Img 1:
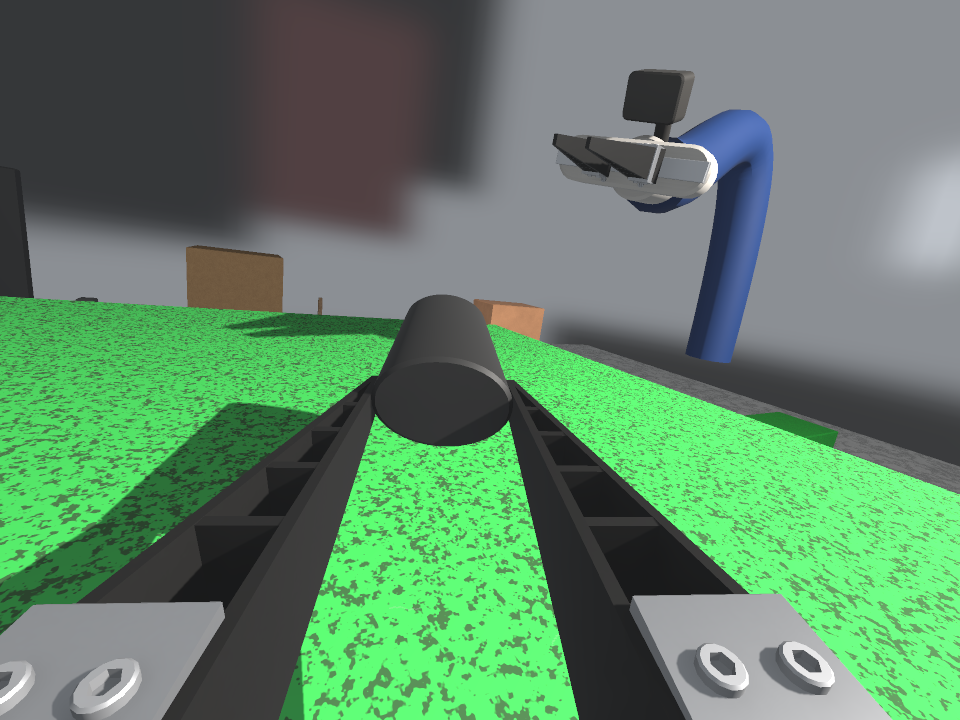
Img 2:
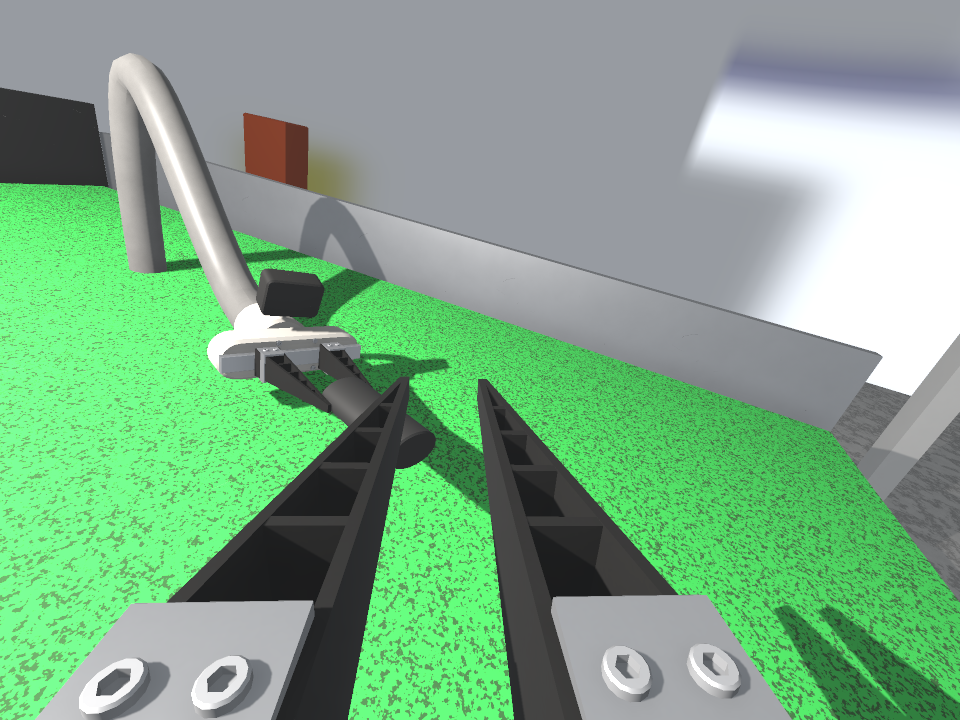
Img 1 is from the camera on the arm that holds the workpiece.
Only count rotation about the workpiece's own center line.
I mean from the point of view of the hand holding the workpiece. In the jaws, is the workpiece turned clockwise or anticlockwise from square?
Clockwise
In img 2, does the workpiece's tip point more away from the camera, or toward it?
Toward
